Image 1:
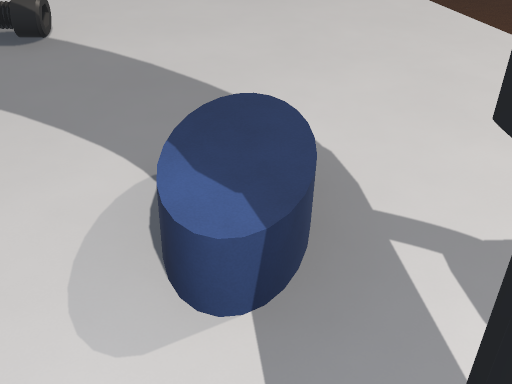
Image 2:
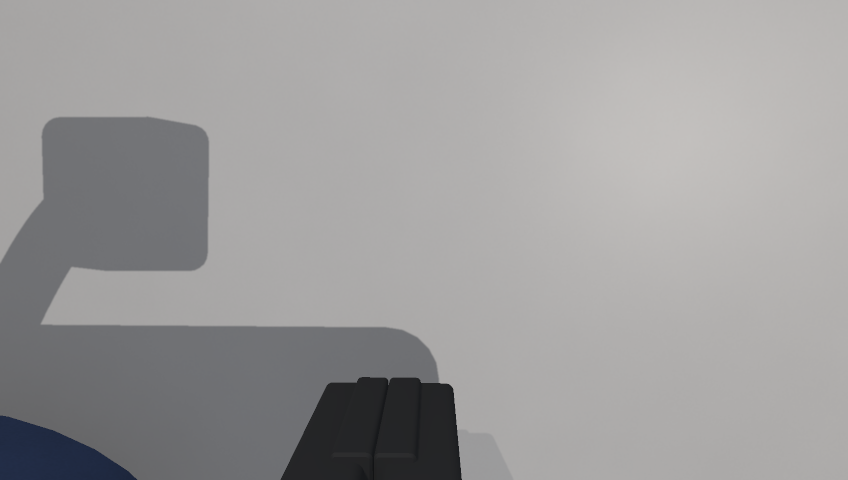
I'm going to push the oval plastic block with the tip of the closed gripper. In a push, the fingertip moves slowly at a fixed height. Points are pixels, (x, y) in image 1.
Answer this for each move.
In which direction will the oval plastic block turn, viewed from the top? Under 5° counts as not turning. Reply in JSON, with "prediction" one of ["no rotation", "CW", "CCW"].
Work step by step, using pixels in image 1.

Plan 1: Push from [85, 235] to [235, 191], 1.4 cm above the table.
Center of mass: [239, 186]
Looking along the push, its line passes 0.1 cm left of the center of mass.
That leaves almost no lever to turn it.
Answer: {"prediction": "no rotation"}
